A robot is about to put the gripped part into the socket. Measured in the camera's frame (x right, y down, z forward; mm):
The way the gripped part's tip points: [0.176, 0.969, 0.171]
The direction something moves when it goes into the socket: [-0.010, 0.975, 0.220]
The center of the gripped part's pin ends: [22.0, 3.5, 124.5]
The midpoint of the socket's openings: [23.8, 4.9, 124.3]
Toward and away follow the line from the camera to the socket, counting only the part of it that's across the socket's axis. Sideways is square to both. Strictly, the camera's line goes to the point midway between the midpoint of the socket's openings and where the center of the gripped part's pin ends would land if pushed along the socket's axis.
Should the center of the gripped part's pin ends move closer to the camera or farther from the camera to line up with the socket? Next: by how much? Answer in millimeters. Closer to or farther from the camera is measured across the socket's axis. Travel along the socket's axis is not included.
0 mm
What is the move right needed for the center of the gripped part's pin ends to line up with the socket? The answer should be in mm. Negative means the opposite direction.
2
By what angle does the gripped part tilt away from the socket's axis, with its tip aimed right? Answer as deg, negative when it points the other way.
11.0
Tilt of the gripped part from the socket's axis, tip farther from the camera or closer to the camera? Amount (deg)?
Closer, 0.7°
